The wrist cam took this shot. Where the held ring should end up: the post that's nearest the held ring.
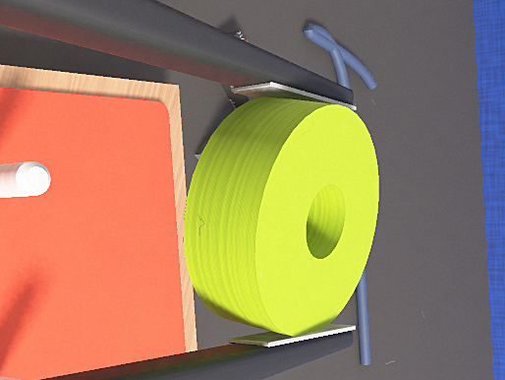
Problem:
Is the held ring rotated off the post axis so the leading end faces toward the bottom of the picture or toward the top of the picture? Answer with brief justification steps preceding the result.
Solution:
Leading end at [262, 209]
10 mm back along its center line: [301, 217]
If it were straight, that would be at [298, 208]
The difference has a component of 9.1 px toward the bottom of the picture
At about 4.76 px/mm, that's 9.1 / 4.76 = 1.9 mm
Its tail end leans asin(1.9 / 10) = 11° that way, so its leading end points toward the top of the picture
Answer: up
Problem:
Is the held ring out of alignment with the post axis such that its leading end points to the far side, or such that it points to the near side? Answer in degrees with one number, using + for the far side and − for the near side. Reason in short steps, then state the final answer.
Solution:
If it were straight, the held ring would be seen about 47° from end-on
It's seen about 56° from end-on
Its tail end leans 56 - 47 = 9° to the far side, so its leading end points to the near side
Answer: -9
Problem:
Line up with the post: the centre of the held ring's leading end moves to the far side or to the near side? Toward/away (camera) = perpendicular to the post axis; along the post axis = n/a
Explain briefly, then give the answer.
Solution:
Leading end at [262, 209], post at [36, 178]
Gap along the axis ≈ 81.4 mm
Pushed straight on, it lands at [36, 217]
Its miss has a component of 3.5 px to the near side
Scale that way ≈ 3.68 px/mm
Offset = 3.5 / 3.68 = 1.0 mm
Answer: far side
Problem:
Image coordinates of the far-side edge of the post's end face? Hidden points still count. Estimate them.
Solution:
[48, 177]
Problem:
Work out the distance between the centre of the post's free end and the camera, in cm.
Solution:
21.6 cm
